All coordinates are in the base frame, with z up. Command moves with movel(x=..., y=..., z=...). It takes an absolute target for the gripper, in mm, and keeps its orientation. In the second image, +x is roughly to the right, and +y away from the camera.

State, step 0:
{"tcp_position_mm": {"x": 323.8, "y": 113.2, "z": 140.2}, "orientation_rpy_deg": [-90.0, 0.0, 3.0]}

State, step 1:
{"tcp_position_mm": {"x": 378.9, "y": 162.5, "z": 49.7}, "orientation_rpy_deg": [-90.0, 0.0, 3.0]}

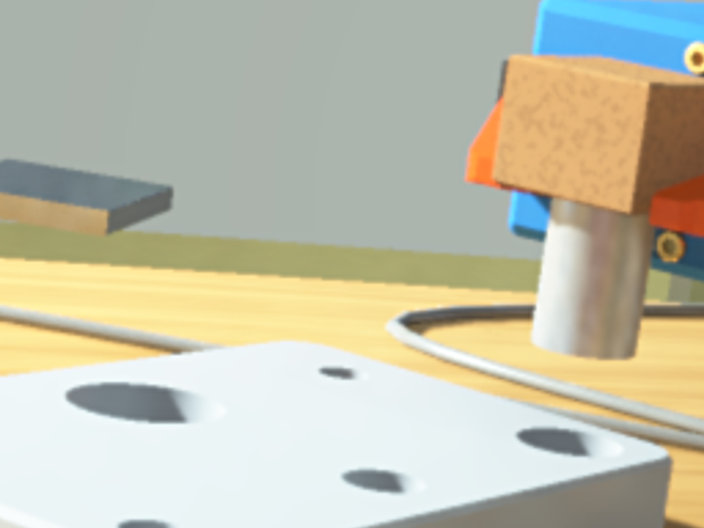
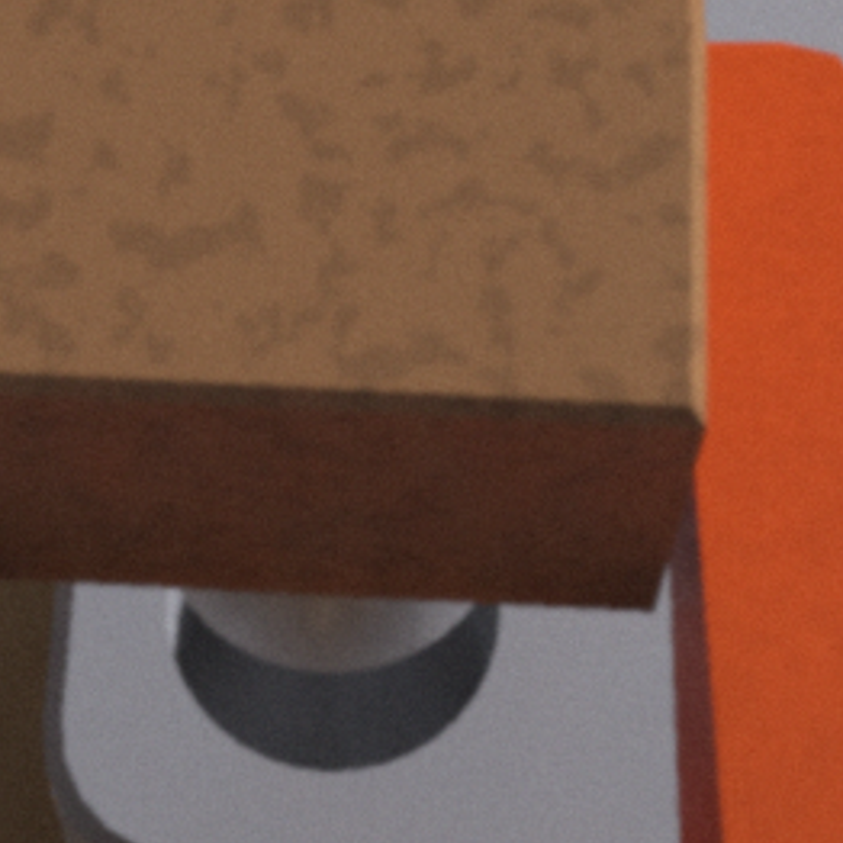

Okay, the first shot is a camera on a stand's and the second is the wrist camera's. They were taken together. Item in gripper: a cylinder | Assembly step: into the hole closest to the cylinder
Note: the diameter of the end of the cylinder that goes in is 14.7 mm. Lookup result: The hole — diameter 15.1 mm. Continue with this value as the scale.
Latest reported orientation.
[-90.0, 0.0, 3.0]
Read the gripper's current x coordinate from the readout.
378.9
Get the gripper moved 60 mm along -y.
movel(x=378.9, y=102.5, z=49.7)
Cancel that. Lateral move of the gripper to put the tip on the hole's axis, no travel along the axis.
movel(x=379.0, y=162.5, z=49.7)
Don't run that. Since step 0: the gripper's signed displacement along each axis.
{"x": 55.1, "y": 49.3, "z": -90.5}
